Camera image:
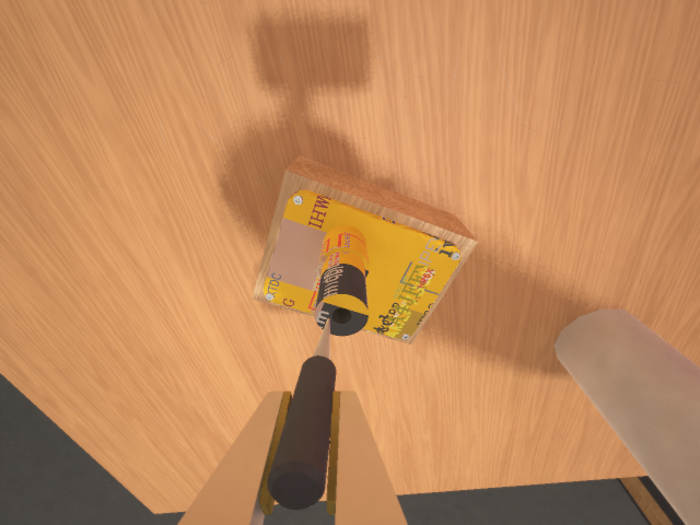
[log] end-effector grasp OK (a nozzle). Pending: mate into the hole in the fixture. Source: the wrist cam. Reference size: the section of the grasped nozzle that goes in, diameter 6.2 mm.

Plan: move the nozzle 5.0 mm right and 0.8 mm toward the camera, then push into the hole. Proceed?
No. Swing the nozzle's rear end 17° away from the camera, pivoting on its tip. Then make that move, and push it straight in.
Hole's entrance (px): (341, 316)
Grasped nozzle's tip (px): (328, 319)
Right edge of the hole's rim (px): (351, 316)
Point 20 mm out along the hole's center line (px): (339, 353)
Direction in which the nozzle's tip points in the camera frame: [0.01, -0.22, 0.98]
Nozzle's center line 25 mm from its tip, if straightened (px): (323, 370)
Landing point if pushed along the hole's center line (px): (329, 316)
